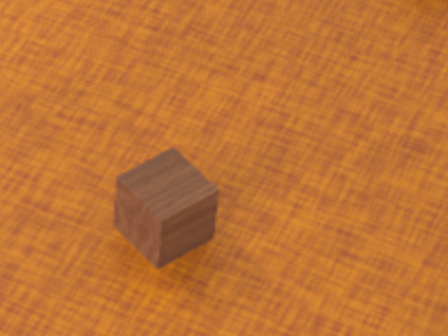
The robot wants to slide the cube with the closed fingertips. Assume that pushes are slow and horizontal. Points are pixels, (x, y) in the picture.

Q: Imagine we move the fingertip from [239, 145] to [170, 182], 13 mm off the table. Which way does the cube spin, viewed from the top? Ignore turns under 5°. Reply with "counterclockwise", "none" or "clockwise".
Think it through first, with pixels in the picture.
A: In the picture, it goes mostly left.
The center of mass is at [165, 207].
The push's line passes above the center of mass.
Pushing left, above the center of mass, turns it counterclockwise.
Answer: counterclockwise
